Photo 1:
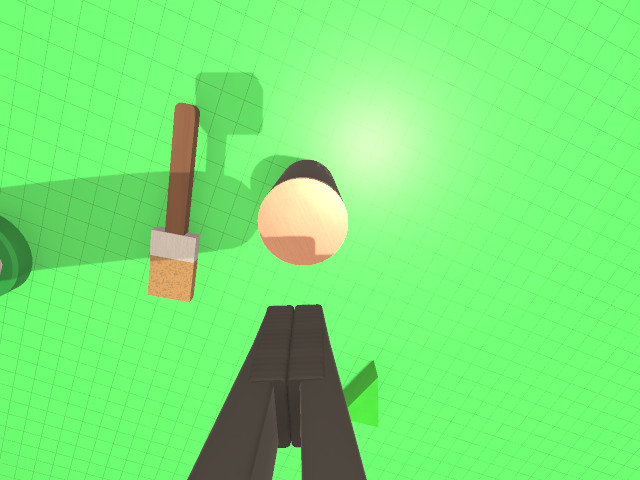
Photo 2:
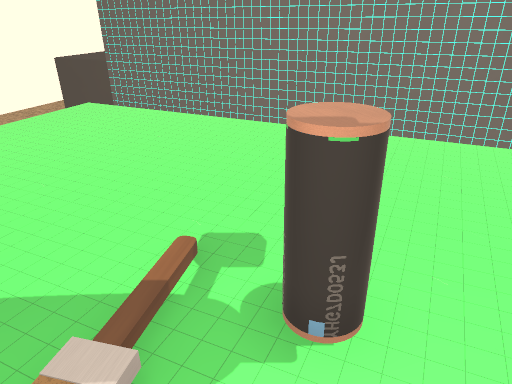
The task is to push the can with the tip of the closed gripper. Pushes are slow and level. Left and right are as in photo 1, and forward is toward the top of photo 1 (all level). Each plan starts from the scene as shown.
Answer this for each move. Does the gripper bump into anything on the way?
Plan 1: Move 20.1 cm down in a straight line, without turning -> Yes
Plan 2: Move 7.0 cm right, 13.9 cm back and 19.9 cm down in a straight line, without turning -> No
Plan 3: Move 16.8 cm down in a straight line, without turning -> Yes
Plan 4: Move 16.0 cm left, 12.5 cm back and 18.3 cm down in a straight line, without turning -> No
